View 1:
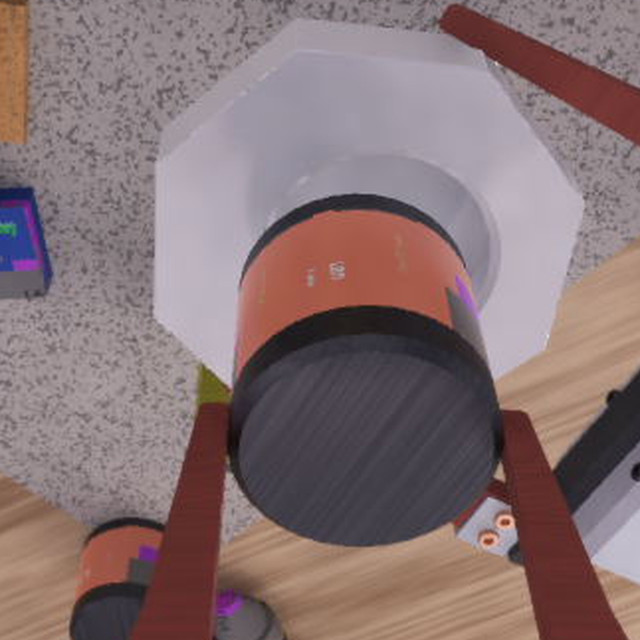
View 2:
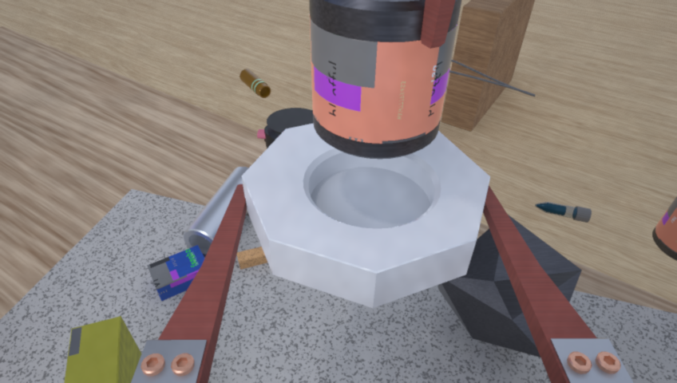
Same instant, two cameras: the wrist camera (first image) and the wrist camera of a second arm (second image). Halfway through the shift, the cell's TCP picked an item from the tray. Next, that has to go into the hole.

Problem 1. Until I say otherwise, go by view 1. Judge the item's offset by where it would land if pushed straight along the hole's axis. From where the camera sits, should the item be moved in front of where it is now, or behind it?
behind
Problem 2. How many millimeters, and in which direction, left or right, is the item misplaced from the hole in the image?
6.2 mm, left
